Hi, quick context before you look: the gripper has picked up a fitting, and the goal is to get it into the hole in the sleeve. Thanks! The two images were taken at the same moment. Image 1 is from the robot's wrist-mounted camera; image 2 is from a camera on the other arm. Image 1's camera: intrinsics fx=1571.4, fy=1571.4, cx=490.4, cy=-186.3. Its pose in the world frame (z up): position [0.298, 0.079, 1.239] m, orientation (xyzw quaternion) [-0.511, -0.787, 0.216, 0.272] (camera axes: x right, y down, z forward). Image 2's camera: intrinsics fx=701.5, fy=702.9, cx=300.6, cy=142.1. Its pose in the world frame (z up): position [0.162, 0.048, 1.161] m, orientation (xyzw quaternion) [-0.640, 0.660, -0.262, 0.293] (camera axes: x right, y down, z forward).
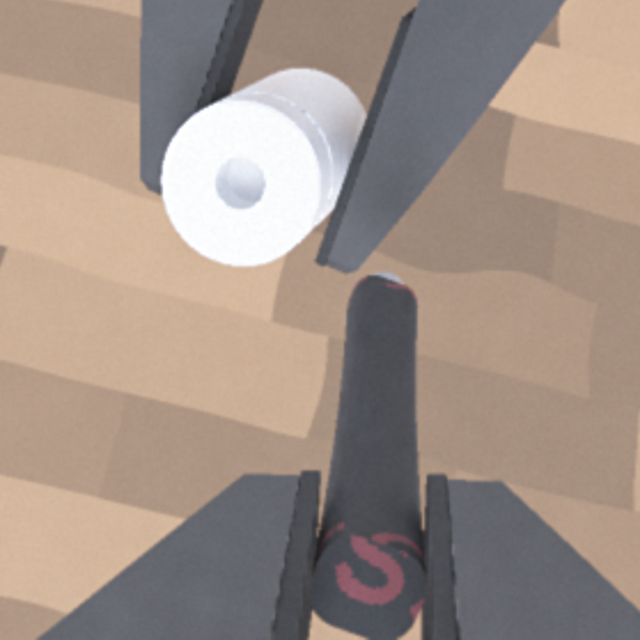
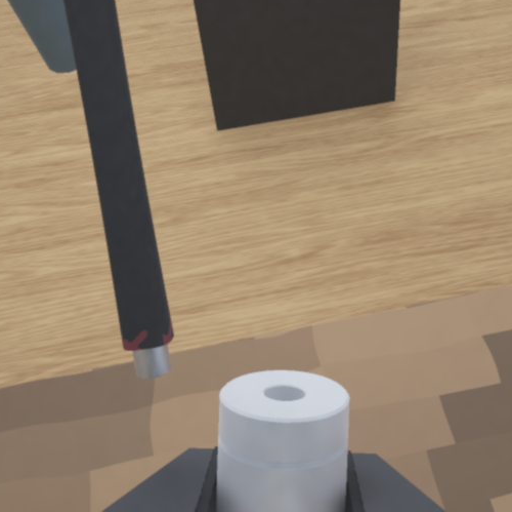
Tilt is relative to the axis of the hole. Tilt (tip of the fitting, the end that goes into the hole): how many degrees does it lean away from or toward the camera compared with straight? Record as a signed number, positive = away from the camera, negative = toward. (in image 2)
4°
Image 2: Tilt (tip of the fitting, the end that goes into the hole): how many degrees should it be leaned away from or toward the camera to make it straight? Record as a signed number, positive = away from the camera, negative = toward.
-4°
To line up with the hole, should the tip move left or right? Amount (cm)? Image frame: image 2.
2.08 cm right
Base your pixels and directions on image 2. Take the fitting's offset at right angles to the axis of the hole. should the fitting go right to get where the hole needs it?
yes
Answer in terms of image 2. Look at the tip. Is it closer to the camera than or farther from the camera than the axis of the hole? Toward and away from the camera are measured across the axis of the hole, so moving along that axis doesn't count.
farther
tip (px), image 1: [383, 295]
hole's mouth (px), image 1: [239, 183]
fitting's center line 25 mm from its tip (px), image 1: [379, 358]
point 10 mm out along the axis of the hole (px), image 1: [213, 201]
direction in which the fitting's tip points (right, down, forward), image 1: [-0.05, 0.04, 1.00]
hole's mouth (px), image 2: [284, 392]
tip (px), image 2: [154, 371]
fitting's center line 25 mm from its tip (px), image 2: [128, 222]
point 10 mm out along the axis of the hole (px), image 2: [287, 328]
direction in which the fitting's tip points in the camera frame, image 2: [0.14, 0.98, 0.11]
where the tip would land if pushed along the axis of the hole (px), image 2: [154, 375]
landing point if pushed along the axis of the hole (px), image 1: [384, 293]
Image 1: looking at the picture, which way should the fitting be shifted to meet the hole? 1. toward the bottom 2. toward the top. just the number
2
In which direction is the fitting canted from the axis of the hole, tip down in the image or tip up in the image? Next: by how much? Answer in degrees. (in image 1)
1 deg down
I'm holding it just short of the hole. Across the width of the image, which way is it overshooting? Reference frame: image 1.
To the right.
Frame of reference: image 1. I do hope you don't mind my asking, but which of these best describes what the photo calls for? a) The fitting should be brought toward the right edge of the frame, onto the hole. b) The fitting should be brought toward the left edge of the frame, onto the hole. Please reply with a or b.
b
